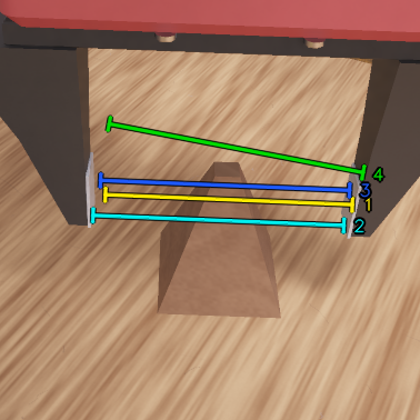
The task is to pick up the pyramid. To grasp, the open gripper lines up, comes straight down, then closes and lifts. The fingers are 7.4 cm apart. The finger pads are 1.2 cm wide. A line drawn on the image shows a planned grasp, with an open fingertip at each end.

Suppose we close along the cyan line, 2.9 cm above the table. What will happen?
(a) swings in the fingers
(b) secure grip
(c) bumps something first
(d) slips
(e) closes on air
b
